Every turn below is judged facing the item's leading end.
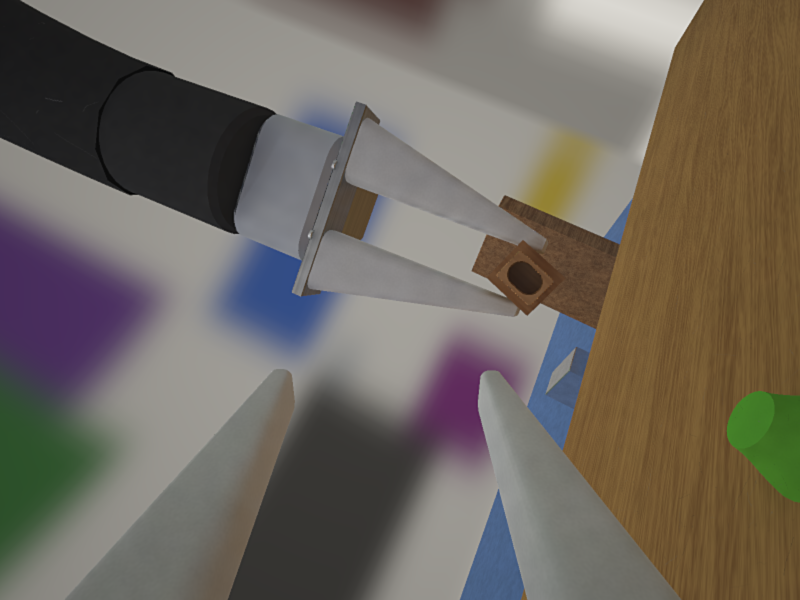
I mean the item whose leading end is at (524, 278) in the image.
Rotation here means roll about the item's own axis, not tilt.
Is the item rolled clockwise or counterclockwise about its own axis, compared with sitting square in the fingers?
Clockwise
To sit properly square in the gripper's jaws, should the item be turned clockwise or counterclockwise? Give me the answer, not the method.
Counterclockwise
